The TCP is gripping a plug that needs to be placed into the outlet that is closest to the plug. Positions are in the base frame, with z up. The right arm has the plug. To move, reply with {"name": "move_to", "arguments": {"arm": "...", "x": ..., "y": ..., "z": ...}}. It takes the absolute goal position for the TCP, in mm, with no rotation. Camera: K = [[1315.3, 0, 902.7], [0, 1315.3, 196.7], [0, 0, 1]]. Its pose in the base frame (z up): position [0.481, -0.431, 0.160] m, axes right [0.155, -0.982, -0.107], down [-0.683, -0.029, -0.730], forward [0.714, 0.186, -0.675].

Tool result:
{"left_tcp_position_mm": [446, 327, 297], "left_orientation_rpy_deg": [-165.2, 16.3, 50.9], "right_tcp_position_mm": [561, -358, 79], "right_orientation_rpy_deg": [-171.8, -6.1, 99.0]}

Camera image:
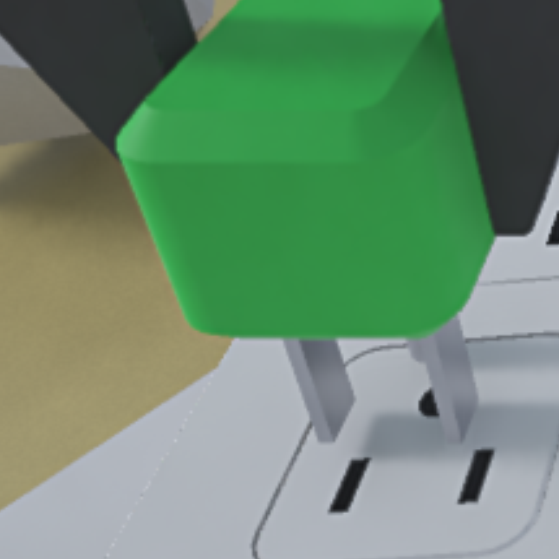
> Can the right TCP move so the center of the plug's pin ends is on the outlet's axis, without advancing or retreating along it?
{"name": "move_to", "arguments": {"arm": "right", "x": 555, "y": -362, "z": 80}}
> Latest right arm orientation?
[-171.8, -6.1, 99.0]
